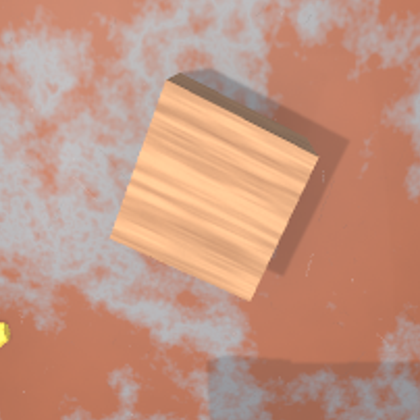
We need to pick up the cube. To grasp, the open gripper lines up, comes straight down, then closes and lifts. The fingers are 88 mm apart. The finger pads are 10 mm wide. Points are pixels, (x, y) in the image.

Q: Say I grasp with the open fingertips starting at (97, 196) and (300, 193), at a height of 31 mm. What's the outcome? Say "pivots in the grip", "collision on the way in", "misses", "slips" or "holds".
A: holds
